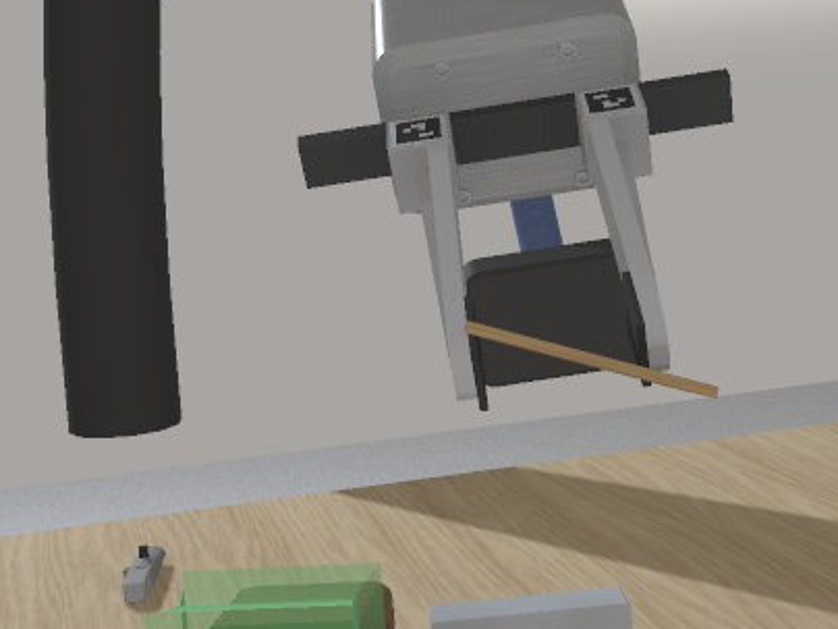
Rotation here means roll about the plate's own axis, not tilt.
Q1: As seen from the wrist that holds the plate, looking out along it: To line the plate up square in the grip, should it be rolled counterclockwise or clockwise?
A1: Clockwise

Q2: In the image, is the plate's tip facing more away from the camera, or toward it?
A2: Toward

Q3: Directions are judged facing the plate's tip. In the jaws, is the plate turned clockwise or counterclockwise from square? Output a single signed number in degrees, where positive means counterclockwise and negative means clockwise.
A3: -23

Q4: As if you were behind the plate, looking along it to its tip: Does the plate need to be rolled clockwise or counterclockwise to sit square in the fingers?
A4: Clockwise
